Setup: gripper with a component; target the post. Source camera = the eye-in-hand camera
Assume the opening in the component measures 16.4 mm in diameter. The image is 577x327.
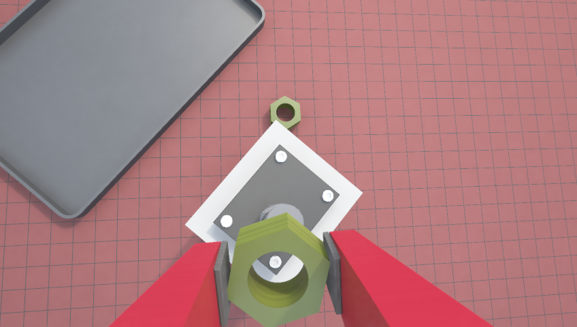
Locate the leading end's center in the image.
(277, 257)

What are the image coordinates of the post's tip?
(284, 223)

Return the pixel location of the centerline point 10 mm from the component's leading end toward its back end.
(277, 273)

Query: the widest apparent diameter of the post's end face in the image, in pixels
37 px

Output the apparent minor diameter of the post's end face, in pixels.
36 px

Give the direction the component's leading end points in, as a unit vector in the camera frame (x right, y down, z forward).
[-0.03, -0.17, 0.98]

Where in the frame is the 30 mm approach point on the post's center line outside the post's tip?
(294, 227)

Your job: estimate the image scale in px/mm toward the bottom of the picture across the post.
2.6

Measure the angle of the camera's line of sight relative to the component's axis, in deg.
25°

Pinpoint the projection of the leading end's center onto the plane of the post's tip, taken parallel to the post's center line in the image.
(271, 246)

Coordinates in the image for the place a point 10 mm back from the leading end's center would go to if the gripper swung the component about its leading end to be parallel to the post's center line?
(280, 262)

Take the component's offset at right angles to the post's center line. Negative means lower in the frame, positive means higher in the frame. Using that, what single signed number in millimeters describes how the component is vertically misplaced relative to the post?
-9.0 mm

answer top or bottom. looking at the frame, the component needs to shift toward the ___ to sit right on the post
top

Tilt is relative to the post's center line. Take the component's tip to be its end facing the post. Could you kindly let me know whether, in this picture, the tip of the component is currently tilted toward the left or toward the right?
The tip is tilted toward the right.

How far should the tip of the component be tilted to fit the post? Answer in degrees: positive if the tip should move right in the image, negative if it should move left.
-4°

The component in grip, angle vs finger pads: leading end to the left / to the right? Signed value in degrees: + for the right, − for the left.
2

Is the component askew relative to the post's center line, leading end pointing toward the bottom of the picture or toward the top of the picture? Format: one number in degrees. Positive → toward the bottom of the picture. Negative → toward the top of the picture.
-17
